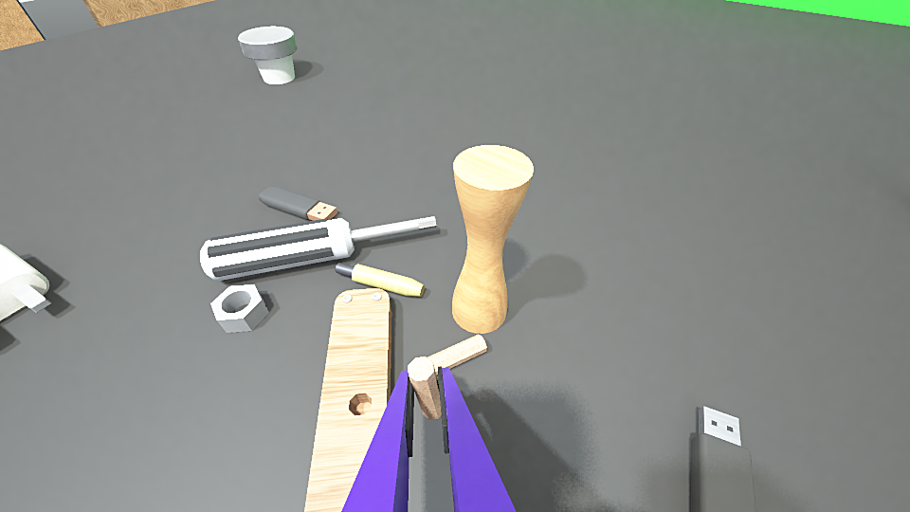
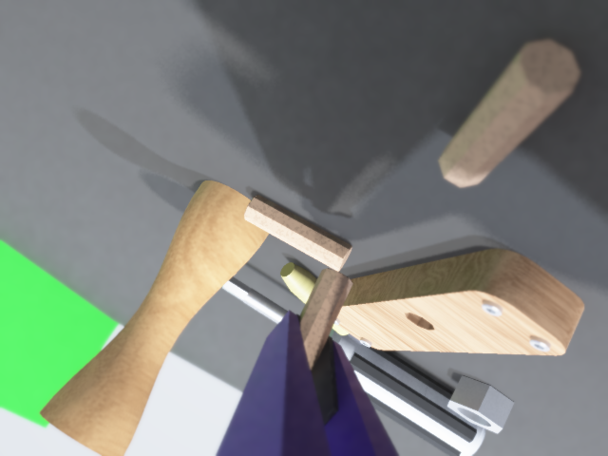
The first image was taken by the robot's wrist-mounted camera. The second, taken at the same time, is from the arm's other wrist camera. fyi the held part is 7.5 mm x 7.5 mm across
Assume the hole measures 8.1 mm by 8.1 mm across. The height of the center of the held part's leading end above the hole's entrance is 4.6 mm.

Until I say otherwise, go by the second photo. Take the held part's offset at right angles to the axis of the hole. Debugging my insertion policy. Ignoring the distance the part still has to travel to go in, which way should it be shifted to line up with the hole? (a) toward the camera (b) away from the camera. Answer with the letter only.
b
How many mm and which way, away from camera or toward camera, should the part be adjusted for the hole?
15.1 mm away from the camera.
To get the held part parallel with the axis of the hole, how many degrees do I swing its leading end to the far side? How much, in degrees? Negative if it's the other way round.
2
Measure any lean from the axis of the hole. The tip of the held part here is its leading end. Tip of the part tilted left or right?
Left
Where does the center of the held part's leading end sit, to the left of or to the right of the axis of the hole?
left
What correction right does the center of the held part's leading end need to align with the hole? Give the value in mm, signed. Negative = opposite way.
22.9
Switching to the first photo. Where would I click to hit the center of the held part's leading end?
(433, 408)
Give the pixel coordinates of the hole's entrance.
(360, 404)
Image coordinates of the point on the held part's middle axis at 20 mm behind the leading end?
(425, 383)
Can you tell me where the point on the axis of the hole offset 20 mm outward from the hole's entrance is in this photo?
(349, 379)
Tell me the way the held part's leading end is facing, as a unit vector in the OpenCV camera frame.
[0.08, 0.67, 0.74]
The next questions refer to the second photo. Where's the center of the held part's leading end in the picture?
(337, 275)
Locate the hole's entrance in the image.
(419, 321)
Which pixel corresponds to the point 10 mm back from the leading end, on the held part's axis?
(320, 313)
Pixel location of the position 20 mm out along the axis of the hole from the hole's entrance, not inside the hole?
(383, 390)
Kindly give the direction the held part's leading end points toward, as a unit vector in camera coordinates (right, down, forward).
[0.43, -0.85, 0.30]
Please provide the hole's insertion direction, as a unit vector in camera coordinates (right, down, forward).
[0.50, -0.80, 0.32]
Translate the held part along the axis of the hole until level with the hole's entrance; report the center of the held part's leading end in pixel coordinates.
(347, 260)
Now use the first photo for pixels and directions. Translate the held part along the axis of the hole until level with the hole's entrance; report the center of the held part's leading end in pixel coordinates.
(433, 413)
